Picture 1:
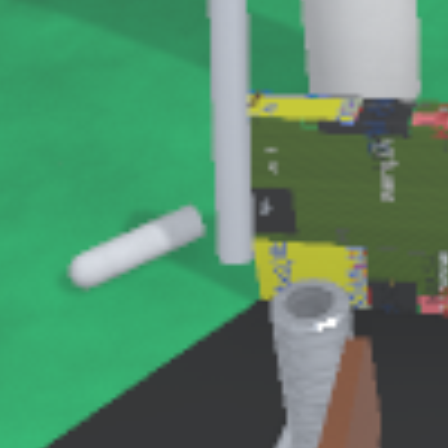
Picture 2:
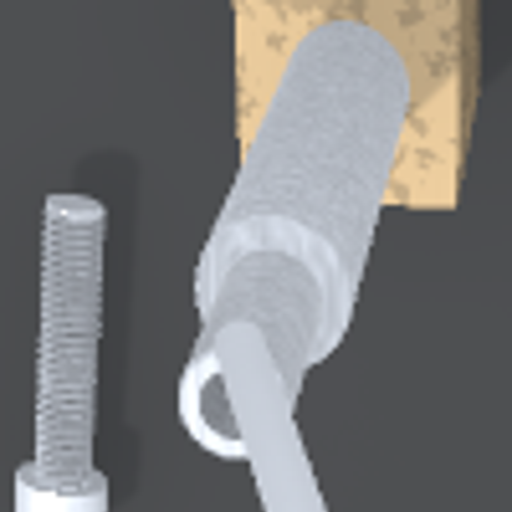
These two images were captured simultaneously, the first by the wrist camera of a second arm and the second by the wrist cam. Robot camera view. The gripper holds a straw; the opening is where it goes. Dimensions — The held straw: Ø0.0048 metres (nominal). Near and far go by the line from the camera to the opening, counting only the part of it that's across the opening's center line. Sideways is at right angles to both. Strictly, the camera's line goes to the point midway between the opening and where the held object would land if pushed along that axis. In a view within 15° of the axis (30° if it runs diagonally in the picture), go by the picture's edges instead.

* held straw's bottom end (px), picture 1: (236, 257)
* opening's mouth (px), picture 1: (309, 302)
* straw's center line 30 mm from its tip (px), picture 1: (228, 34)
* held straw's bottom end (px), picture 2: (239, 345)
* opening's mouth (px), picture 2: (234, 405)
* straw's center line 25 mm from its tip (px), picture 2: (285, 481)
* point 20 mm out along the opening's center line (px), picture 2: (206, 482)
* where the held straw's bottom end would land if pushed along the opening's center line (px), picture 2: (250, 314)
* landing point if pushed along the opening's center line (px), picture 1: (244, 308)
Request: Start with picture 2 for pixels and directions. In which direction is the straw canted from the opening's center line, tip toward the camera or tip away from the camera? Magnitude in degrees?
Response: toward, 1.4 degrees
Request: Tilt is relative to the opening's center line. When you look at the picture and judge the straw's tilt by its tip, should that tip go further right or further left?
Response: The tip should go further right.
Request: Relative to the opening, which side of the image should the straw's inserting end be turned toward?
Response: Right
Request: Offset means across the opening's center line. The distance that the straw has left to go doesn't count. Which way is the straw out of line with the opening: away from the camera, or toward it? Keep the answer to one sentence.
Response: It is out of line toward the camera.
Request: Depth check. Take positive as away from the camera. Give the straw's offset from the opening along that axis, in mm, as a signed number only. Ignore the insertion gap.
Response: -8.8
